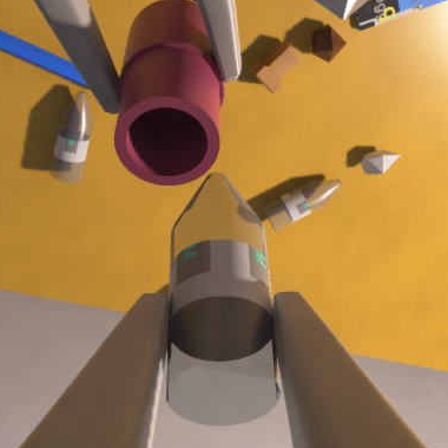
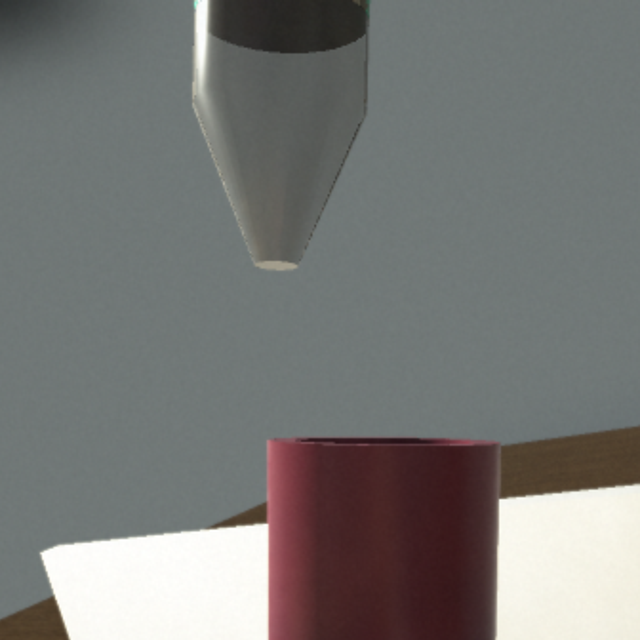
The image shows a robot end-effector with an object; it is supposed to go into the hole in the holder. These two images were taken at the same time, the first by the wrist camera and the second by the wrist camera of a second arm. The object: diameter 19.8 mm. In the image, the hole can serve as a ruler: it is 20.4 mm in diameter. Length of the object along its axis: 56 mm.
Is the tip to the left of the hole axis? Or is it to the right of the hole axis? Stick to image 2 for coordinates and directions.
Left

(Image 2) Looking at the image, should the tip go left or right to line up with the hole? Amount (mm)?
12.5 mm right

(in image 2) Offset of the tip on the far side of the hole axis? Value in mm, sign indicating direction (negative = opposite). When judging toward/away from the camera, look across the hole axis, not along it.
1.8

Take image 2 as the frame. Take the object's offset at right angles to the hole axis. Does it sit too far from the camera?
Yes.

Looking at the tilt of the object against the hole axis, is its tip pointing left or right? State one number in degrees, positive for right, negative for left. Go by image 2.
-0.9

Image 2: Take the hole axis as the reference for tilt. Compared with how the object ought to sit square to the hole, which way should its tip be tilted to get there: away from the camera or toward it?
Away from the camera

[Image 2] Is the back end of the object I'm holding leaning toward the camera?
No.
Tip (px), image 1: x=216, y=180
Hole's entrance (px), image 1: x=167, y=143
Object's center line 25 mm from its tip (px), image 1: x=218, y=262
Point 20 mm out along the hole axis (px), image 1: x=162, y=191
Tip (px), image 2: x=276, y=265
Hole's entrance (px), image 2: x=384, y=440
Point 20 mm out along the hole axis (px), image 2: x=386, y=263
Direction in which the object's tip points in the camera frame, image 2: [-0.02, 1.00, -0.01]
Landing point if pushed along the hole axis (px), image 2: x=275, y=439
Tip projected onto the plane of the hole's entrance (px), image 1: x=216, y=133

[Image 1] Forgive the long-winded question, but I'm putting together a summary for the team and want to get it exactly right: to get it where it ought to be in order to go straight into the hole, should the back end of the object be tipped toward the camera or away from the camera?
Toward

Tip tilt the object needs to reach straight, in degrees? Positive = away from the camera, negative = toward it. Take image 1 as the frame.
+5.6°
